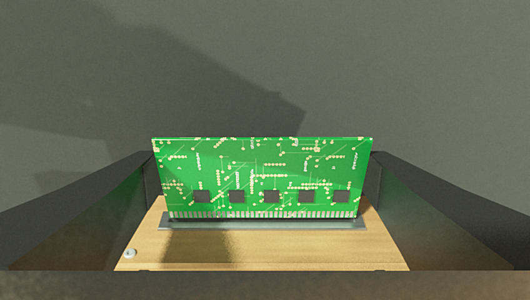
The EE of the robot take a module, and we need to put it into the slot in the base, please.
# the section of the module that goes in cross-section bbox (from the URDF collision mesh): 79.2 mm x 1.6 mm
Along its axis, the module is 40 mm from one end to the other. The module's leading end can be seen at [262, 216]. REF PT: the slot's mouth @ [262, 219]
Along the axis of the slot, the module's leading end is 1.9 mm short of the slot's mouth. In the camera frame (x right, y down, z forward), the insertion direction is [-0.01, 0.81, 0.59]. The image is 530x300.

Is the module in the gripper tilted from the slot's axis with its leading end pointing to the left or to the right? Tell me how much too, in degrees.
0 degrees
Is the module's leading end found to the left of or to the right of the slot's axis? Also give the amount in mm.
0.2 mm right
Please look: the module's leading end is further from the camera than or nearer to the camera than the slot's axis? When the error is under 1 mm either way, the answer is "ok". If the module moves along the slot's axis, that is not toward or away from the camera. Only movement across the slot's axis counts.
ok
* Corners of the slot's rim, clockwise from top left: [171, 217], [352, 217], [353, 221], [170, 221]
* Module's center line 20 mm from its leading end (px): [262, 181]
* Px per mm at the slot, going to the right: 2.3
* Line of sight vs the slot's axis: 43 degrees
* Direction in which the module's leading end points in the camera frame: [0.00, 0.81, 0.59]
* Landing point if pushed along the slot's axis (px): [262, 219]
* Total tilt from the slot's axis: 0 degrees
